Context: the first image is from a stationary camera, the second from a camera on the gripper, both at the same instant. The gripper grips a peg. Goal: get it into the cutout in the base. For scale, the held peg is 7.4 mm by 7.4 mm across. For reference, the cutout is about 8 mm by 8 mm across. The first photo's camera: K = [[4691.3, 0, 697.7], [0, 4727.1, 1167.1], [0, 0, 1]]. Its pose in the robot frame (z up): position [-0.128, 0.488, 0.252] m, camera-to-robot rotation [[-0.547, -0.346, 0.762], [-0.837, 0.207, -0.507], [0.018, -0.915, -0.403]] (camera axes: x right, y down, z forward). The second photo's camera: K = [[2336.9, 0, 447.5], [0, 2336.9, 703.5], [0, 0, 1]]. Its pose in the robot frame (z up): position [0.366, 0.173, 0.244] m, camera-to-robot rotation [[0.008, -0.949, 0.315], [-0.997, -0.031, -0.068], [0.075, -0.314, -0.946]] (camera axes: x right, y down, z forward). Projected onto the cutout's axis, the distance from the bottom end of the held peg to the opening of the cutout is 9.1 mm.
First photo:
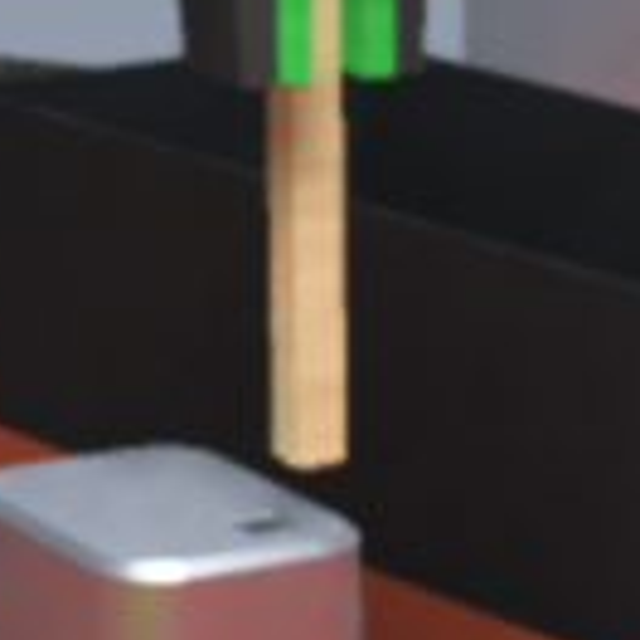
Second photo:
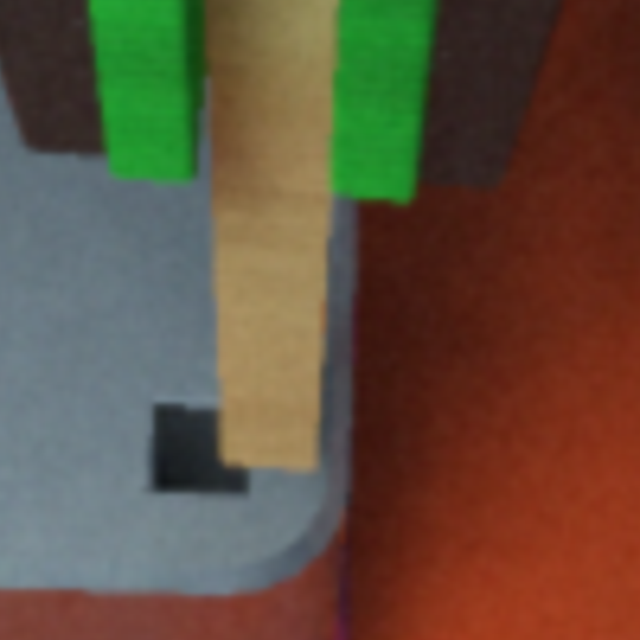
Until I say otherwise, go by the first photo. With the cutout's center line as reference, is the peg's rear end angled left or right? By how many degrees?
0°
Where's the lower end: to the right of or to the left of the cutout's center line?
Right
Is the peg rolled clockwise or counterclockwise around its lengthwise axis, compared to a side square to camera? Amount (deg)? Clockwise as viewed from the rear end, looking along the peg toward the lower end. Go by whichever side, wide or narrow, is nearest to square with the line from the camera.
Can't tell exactly from this view: probably between 10° counterclockwise and 54° counterclockwise. A closer look or another angle would help.
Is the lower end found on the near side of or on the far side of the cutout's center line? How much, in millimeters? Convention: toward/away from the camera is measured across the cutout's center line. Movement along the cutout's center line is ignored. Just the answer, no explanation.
Far side, 1.0 mm
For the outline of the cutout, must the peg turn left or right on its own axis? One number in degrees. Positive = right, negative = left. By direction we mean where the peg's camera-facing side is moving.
2
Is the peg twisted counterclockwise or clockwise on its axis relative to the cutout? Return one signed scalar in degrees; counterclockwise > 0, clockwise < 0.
-2
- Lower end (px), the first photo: (309, 459)
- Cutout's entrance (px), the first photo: (265, 524)
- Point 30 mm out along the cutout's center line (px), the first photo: (261, 315)
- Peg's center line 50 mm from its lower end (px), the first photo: (304, 104)
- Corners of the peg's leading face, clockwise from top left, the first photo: (279, 457), (319, 451), (340, 462), (299, 467)
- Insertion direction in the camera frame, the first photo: [-0.02, 0.91, 0.40]
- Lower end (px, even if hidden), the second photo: (272, 427)
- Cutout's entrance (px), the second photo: (199, 447)
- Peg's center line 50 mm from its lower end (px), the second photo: (275, 73)
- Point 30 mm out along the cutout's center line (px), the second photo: (188, 272)
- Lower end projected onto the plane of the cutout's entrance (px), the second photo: (272, 474)
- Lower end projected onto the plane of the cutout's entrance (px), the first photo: (310, 522)
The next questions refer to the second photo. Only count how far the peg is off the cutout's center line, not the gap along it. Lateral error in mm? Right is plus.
6.0 mm
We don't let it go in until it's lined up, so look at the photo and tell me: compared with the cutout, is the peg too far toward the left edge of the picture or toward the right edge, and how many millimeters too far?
Toward the right edge, 6.0 mm
